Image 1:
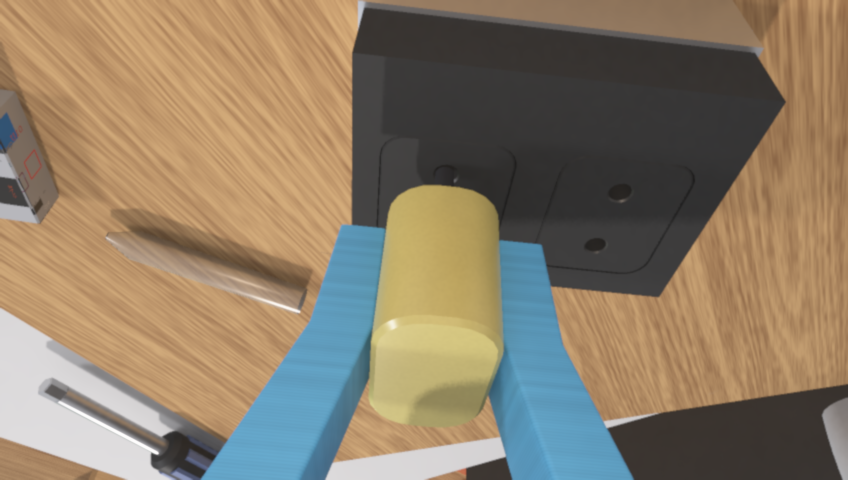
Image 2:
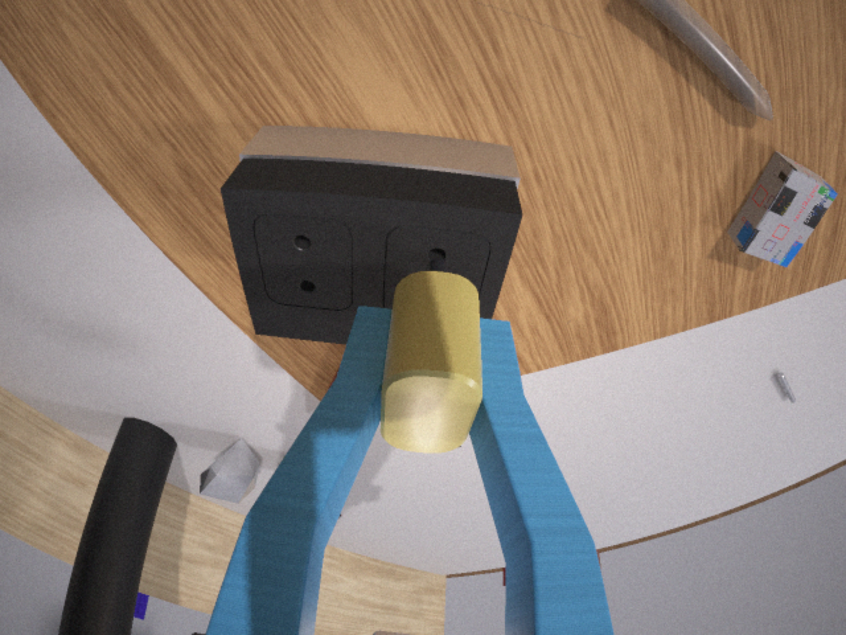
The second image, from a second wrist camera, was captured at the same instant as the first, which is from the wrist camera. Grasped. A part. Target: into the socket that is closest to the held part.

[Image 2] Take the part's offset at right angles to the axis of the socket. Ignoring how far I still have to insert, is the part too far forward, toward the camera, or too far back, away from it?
It's too far back.

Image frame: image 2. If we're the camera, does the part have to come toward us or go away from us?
toward us

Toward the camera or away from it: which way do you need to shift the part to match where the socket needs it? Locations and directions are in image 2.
Toward
